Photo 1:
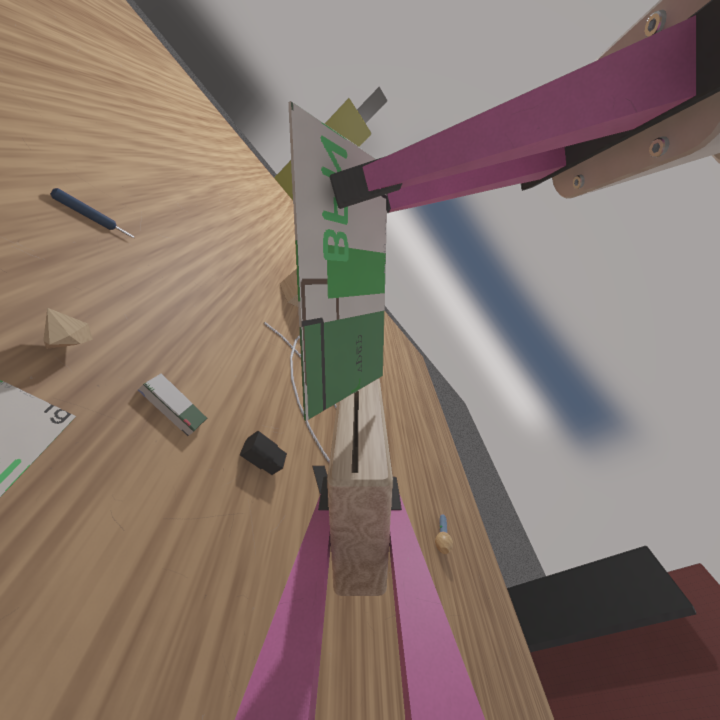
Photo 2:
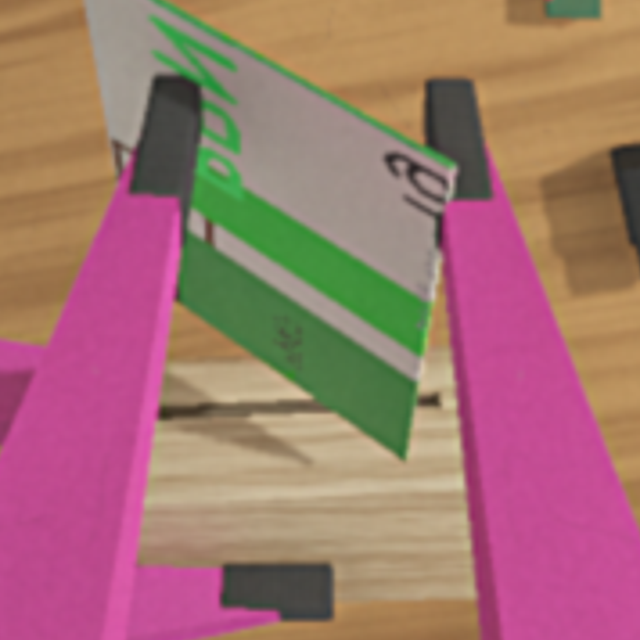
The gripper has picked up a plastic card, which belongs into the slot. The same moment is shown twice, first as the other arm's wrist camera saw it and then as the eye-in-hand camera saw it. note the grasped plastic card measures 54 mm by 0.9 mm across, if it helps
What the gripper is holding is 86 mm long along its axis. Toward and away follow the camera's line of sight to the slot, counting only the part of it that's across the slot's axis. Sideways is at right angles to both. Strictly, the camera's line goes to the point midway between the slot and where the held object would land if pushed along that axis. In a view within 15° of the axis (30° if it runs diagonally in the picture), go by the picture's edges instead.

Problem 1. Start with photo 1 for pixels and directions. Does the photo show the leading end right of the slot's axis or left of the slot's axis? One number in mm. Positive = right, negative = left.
-1.9

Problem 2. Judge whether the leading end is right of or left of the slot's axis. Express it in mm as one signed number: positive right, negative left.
-1.9

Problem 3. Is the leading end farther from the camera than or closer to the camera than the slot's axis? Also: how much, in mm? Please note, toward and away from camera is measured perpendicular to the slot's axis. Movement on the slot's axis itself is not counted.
Closer, 0.8 mm

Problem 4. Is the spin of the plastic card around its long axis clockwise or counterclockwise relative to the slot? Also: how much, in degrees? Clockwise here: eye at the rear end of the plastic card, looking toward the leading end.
Clockwise, 31 degrees

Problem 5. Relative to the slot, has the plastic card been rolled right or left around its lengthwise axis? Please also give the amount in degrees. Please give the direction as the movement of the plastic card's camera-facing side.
Left, 31 degrees

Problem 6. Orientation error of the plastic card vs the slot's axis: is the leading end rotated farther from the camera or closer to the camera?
Closer

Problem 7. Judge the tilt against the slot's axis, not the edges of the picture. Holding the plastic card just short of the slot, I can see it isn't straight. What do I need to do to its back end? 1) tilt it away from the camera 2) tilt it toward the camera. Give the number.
2

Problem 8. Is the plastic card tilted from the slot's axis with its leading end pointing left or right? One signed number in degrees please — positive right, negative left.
0

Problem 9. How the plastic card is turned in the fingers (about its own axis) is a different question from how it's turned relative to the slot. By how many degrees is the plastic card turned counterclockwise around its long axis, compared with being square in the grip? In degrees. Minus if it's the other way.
-31
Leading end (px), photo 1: (350, 394)
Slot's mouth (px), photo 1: (355, 423)
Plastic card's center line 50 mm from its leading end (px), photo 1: (350, 260)
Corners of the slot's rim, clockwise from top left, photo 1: (354, 391), (358, 391), (358, 472), (351, 472)
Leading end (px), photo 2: (262, 359)
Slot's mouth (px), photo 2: (279, 407)
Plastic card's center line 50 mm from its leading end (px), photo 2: (256, 205)
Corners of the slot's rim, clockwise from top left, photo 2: (123, 407), (439, 392), (440, 407), (121, 422)
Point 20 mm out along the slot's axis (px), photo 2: (261, 357)
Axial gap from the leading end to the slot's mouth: 14.2 mm
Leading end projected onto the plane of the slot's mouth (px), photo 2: (275, 394)
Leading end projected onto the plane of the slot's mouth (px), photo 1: (351, 424)

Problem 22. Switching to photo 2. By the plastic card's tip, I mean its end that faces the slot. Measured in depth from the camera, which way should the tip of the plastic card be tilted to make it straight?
Toward the camera
